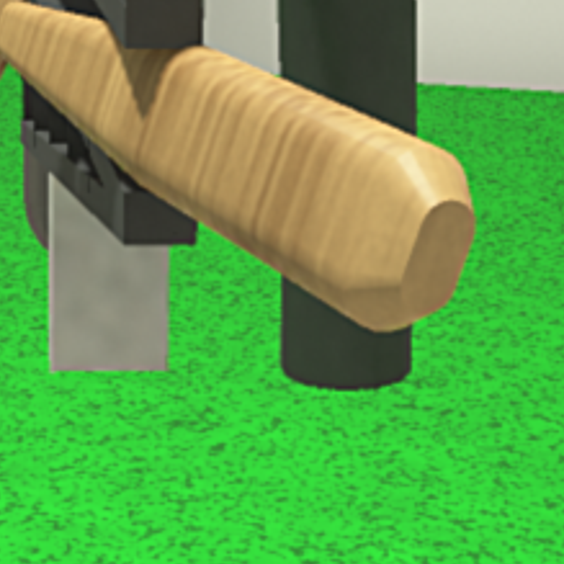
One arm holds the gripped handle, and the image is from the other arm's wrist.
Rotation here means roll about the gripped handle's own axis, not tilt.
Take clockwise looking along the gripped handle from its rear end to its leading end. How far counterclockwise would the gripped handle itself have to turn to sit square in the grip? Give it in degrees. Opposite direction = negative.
-19
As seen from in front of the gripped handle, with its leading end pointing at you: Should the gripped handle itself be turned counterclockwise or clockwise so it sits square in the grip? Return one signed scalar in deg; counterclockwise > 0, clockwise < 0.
+19
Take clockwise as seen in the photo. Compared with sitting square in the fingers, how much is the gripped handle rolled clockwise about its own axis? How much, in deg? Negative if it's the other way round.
+19
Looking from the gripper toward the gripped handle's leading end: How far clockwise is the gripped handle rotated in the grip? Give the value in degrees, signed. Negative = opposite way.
-19
